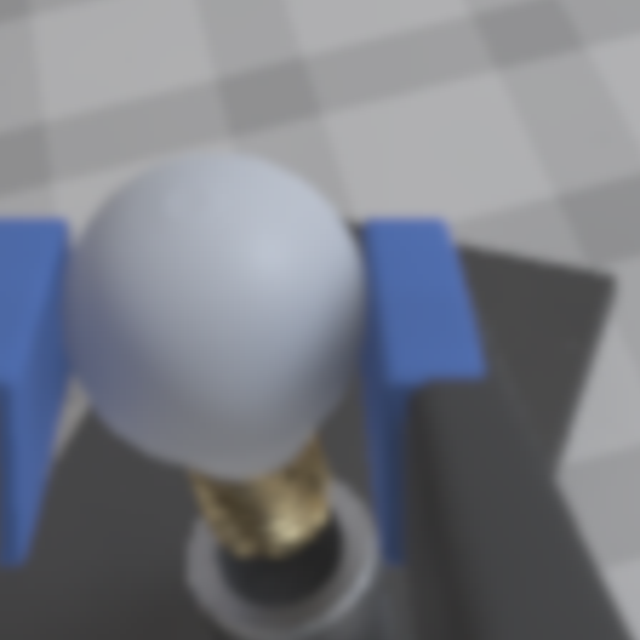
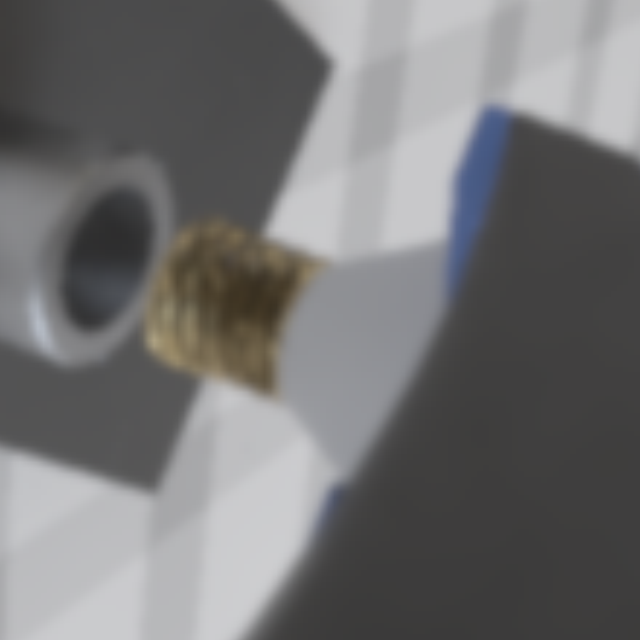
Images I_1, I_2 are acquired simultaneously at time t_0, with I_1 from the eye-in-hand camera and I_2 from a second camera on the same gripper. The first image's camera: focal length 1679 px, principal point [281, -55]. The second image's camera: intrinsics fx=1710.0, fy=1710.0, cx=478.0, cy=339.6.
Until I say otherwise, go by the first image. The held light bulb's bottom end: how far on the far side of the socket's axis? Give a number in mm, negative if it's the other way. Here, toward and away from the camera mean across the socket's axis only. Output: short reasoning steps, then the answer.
The first image: leading end at [267, 500], socket at [279, 547]
The second image: leading end at [187, 288], socket at [109, 259]
Let g be the gap along the axis, d the offset away from the first image's camera, and s the offset to the right in the first image
s ≈ 0.0 mm
In the first image it looks 4.1 mm out along the axis: 0.56 g + 0.83 d = 4.1
In the second image it looks 6.3 mm out along the axis: 0.85 g + 0.45 d + 0.27 s = 6.3
Solving: g = 7.5 mm, d = -0.1 mm
Final answer: -0.1
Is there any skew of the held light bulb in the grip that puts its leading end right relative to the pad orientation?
Yes
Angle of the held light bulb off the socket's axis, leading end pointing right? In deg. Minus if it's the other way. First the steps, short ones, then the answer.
Leading end at [267, 500]
30 mm back along its center line: [207, 279]
If it were straight, that would be at [206, 280]
The difference has a component of 0.4 px right
At about 12.58 px/mm, that's 0.4 / 12.58 = 0.0 mm
Its back end leans asin(0.0 / 30) = 0° that way
Final answer: 0
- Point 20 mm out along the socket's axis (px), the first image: [243, 414]
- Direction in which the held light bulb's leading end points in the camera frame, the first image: [0.15, 0.78, 0.60]
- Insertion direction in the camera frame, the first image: [0.16, 0.78, 0.60]
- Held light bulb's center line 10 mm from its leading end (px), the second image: [298, 328]
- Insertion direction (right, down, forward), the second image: [-0.89, -0.31, 0.33]
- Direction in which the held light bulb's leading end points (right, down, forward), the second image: [-0.89, -0.31, 0.33]
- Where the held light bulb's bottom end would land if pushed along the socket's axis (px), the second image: [109, 260]
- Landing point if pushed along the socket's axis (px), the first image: [280, 547]
